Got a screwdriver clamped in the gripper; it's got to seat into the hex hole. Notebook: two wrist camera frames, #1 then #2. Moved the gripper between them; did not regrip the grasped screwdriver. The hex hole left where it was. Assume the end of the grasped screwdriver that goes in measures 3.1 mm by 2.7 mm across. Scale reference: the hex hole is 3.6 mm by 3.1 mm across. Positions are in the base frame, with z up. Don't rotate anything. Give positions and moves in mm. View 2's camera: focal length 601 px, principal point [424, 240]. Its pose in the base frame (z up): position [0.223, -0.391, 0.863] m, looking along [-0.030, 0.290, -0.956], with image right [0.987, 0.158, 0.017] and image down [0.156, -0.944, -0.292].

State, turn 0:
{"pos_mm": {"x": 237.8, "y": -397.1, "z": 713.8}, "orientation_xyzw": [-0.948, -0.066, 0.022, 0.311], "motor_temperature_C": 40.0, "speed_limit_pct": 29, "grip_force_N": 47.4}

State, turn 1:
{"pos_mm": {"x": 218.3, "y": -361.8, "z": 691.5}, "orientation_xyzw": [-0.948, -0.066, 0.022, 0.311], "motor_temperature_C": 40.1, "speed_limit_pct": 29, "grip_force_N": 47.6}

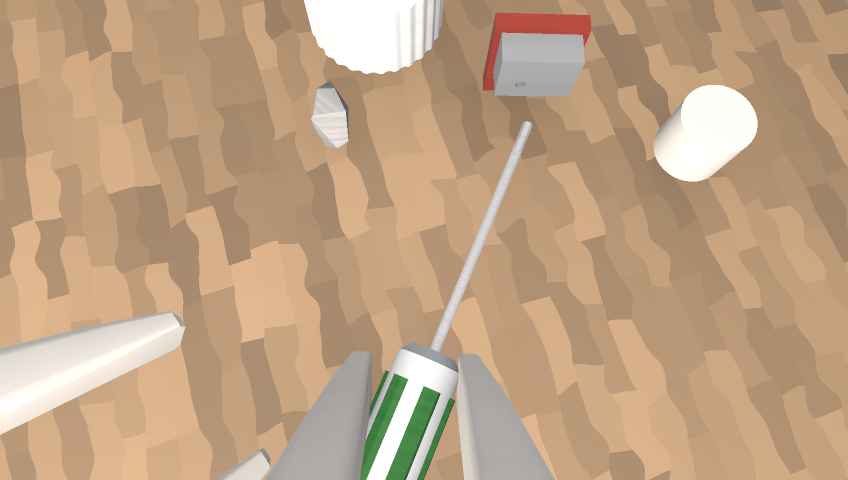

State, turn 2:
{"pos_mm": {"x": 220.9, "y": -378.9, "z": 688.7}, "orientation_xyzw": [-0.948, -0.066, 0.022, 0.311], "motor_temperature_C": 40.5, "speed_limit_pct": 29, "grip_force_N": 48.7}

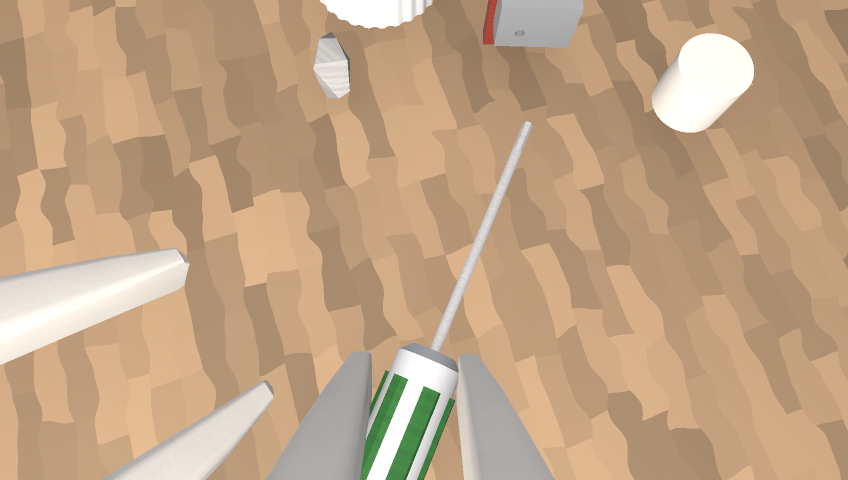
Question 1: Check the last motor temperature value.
40.5 C
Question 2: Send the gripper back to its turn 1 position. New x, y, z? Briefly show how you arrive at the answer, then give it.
Now at {"x": 220.9, "y": -378.9, "z": 688.7}
Move by {"x": -2.6, "y": 17.1, "z": 2.8}
x: 220.9 - 2.6 = 218.3
y: -378.9 + 17.1 = -361.8
z: 688.7 + 2.8 = 691.5
Answer: {"x": 218.3, "y": -361.8, "z": 691.5}
